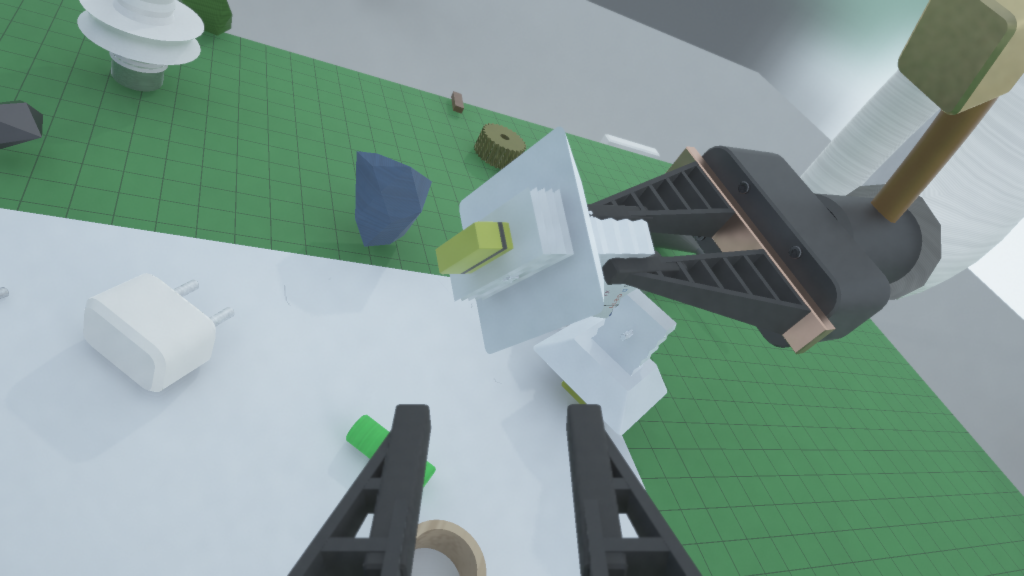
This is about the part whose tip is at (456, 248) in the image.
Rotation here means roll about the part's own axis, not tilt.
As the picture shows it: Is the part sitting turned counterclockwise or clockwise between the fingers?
clockwise
